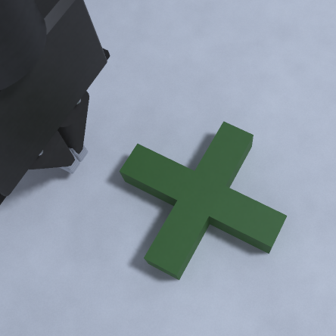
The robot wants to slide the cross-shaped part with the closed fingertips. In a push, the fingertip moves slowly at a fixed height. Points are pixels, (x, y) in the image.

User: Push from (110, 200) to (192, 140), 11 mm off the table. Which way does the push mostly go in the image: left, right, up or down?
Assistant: right

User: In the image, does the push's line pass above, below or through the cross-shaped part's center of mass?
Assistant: Above it

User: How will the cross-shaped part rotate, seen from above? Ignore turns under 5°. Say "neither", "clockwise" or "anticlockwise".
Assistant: clockwise
